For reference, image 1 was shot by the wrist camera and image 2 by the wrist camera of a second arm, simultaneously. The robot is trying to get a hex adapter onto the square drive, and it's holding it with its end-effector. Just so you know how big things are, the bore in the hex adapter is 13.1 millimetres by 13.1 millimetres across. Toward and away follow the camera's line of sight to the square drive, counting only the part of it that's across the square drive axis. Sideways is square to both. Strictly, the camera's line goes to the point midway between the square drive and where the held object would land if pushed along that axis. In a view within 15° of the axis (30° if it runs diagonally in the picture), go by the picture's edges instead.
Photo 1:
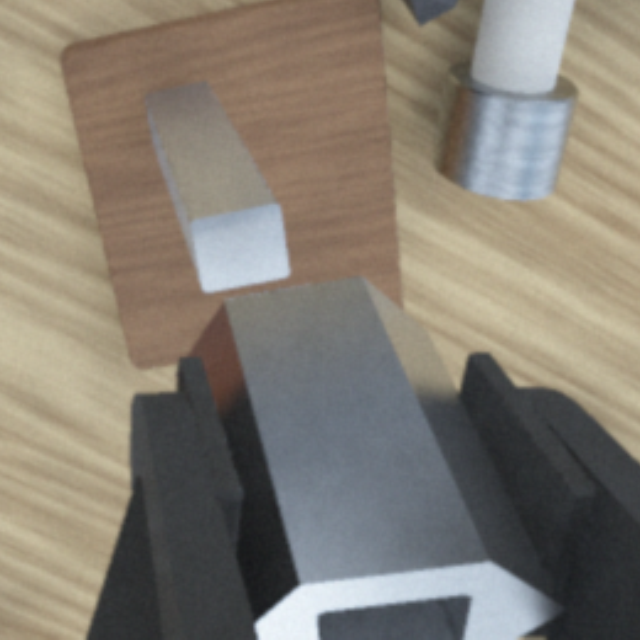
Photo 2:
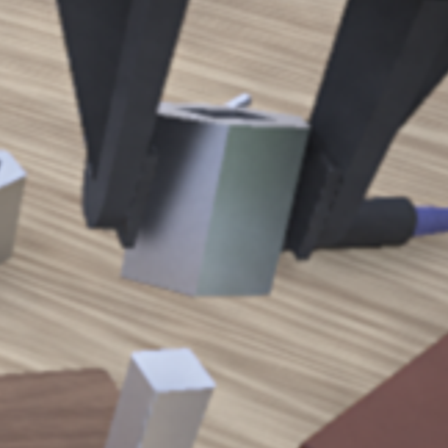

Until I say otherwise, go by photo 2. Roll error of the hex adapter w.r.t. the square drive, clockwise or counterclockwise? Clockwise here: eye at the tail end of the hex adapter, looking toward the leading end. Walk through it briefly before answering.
Across its leading end, its midline runs from [124, 278] to [260, 275]
Matched to the square drive, that would run from [123, 277] to [261, 276]
So it's rolled about 2° counterclockwise
Answer: counterclockwise
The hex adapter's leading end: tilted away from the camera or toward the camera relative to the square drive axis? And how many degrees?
toward, 14 degrees
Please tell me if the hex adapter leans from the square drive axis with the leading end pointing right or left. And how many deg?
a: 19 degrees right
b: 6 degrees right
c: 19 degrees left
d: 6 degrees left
b
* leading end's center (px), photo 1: [297, 350]
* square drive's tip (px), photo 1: [240, 249]
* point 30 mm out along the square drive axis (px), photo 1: [315, 414]
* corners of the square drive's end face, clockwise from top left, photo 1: [189, 220], [279, 202], [289, 276], [203, 293]
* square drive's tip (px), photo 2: [172, 369]
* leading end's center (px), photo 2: [193, 277]
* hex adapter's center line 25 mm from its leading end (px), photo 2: [222, 131]
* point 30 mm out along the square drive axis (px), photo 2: [218, 228]
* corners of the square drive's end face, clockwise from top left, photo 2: [130, 352], [188, 348], [216, 386], [156, 391]
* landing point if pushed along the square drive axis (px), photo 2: [165, 368]
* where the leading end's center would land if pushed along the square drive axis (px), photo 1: [251, 250]
